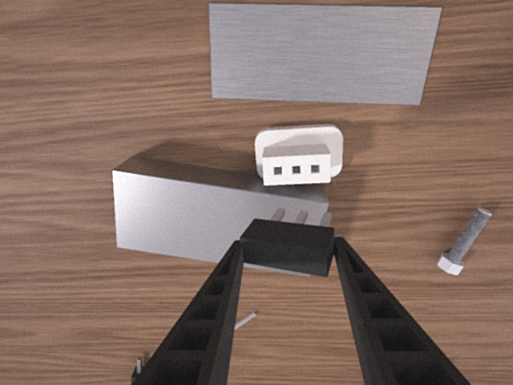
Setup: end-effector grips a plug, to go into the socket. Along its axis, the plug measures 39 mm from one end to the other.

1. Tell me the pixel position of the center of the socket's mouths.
(296, 170)
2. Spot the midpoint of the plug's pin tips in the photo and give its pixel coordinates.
(304, 213)
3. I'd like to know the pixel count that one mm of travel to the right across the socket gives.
1.6
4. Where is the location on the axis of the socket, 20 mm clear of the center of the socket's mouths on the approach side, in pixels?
(298, 181)
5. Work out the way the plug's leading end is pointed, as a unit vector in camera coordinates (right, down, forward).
[0.36, -0.40, 0.84]
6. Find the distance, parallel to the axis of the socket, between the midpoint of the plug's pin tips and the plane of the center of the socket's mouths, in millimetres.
48 mm
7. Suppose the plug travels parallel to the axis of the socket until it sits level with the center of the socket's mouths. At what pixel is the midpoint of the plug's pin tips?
(298, 179)
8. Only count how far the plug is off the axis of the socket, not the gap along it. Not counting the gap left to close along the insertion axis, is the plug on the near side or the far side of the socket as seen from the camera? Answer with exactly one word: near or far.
far
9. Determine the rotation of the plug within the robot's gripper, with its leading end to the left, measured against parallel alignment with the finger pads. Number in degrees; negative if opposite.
-17
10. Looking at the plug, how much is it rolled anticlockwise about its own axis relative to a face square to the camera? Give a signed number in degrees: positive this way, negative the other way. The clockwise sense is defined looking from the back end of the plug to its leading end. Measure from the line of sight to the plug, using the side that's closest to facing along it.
+24
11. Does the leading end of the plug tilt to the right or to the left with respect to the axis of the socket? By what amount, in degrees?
17° right
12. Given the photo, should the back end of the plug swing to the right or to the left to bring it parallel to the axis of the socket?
right
